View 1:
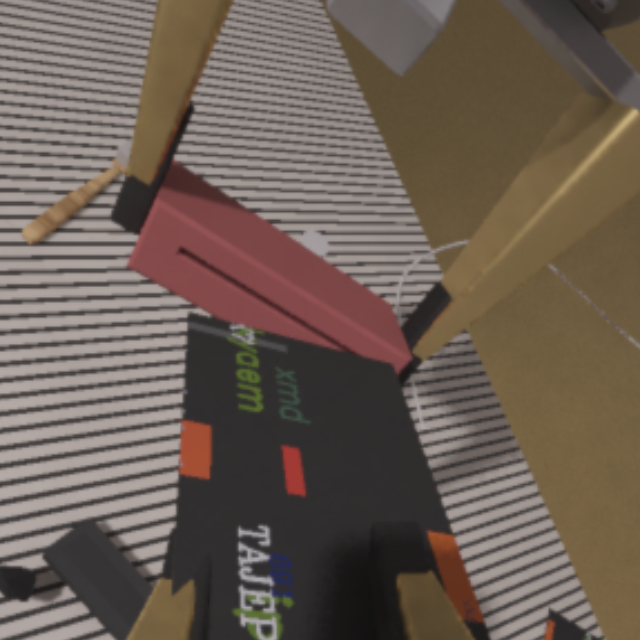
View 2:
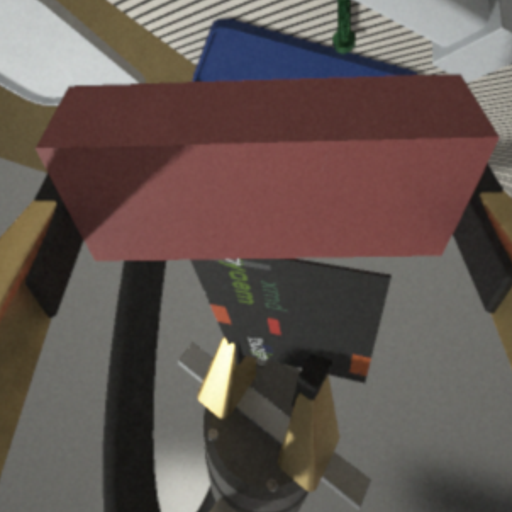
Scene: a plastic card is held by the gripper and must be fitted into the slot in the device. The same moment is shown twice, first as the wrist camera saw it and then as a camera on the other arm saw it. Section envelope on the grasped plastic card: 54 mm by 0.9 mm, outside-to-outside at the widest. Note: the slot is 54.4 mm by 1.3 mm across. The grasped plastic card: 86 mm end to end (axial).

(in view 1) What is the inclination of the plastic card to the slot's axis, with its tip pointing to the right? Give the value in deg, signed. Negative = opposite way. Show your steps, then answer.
Tip at [295, 340]
50 mm back along its center line: [320, 486]
If it were straight, that would be at [309, 470]
The difference has a component of 9.7 px to the right
At about 5.34 px/mm, that's 9.7 / 5.34 = 1.8 mm
Its back end leans asin(1.8 / 50) = 2° that way, so its tip points to the left
Answer: -2
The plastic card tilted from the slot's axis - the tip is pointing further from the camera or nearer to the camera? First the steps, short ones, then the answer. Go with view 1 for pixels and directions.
If it were straight, the plastic card would be seen about 28° from end-on
It's seen about 33° from end-on
Its back end leans 33 - 28 = 5° further from the camera, so its tip points nearer to the camera
Answer: Nearer
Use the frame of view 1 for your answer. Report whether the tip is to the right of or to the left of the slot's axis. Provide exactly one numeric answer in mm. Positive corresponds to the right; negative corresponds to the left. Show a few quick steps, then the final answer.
Tip at [295, 340], slot at [276, 309]
Gap along the axis ≈ 10.7 mm
Pushed straight in, it lands at [293, 320]
Its miss has a component of 16.3 px to the right
Scale that way ≈ 3.84 px/mm
Offset = 16.3 / 3.84 = 4.2 mm
Answer: 4.2
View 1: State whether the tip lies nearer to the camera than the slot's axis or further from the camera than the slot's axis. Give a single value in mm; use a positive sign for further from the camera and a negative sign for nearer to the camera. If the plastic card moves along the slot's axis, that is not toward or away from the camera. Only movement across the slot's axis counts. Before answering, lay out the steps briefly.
View 1: tip at [295, 340], slot at [276, 309]
View 2: tip at [280, 257], slot at [257, 233]
Let g be the gap along the axis, d the offset away from view 1's camera, and s the offset to the right in view 1
s ≈ 4.2 mm
In view 1 it looks 7.5 mm out along the axis: 0.42 g + 0.91 d - 0.03 s = 7.5
In view 2 it looks 6.1 mm out along the axis: 0.58 g - 0.63 d + 0.52 s = 6.1
Solving: g = 10.6 mm, d = 3.5 mm
Answer: 3.5
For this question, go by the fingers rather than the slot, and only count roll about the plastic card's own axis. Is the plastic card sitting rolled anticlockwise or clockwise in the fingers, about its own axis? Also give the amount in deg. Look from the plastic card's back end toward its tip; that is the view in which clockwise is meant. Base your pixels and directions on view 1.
Clockwise, 21 degrees
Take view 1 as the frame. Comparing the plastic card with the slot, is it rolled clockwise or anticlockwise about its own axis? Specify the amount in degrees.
Anticlockwise, 14 degrees
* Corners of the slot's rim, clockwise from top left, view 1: [185, 251], [357, 355], [354, 359], [183, 256]
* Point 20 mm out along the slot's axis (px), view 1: [278, 347]
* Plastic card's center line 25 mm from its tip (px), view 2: [286, 299]
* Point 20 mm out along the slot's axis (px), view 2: [259, 276]
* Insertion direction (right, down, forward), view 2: [-0.04, -0.72, -0.69]
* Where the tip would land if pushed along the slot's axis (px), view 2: [280, 232]
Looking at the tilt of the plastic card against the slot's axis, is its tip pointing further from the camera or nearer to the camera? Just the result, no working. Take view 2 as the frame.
Nearer
